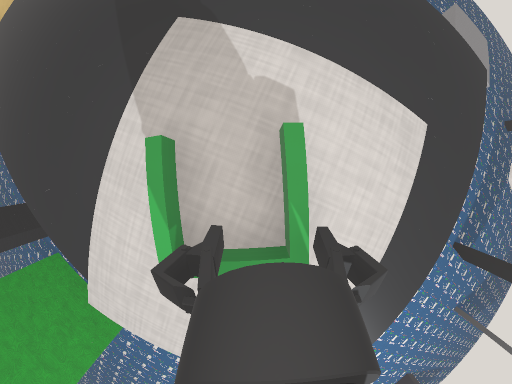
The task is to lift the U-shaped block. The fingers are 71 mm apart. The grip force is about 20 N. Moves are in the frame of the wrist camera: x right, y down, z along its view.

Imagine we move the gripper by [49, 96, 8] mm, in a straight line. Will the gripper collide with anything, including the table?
Yes

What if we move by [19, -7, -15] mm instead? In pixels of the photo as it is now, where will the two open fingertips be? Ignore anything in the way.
[247, 231] and [345, 231]

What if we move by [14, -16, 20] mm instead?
[242, 212] and [323, 213]
